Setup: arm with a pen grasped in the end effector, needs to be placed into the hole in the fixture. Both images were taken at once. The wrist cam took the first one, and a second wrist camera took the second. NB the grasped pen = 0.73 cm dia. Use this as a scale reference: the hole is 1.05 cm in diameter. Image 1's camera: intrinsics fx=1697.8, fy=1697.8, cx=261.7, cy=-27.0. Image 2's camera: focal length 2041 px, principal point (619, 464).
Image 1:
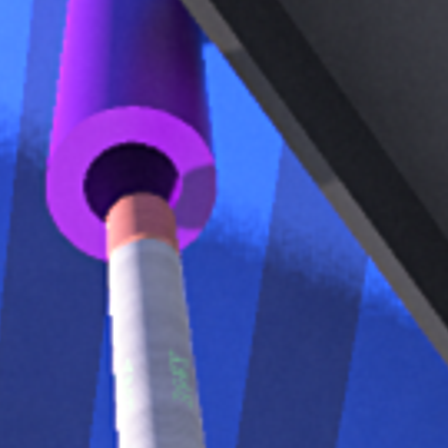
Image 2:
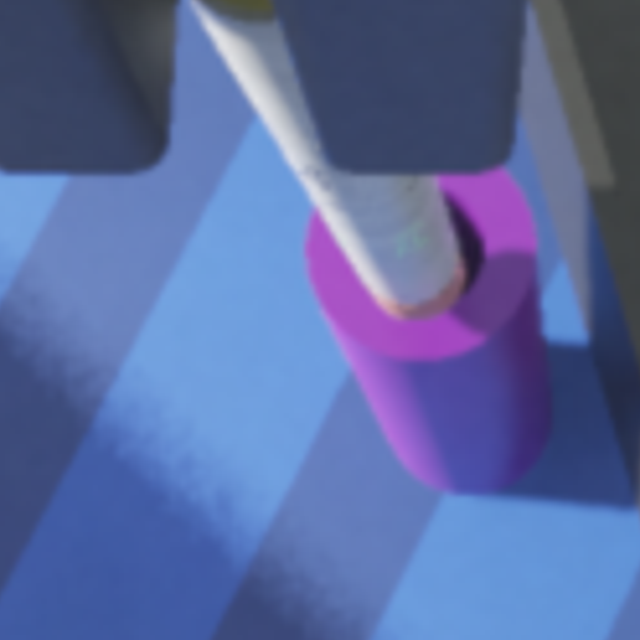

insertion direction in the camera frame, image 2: [-0.01, 0.18, 0.98]
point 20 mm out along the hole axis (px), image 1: (131, 272)
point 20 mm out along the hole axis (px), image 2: (396, 165)
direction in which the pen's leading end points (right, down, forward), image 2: [-0.02, 0.07, 1.00]
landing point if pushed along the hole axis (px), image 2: (420, 283)
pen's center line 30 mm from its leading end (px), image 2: (382, 199)

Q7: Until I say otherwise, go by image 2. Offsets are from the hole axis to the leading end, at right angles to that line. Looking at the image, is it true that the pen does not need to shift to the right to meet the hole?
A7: No

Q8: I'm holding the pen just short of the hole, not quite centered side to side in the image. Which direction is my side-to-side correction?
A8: Rightward.
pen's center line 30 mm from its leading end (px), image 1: (157, 392)
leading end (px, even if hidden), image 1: (141, 219)
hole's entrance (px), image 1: (132, 186)

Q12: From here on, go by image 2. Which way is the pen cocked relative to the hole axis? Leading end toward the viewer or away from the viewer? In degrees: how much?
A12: away, 6°

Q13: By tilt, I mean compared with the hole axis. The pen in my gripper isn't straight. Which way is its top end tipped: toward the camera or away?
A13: Toward the camera.
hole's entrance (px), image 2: (420, 247)
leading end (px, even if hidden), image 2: (417, 276)

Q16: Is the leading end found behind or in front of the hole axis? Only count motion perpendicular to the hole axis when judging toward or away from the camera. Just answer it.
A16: in front

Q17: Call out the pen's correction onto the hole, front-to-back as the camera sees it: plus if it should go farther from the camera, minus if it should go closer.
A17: +2.9 mm
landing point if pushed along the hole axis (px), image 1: (141, 210)

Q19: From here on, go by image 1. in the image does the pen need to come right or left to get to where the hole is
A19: left
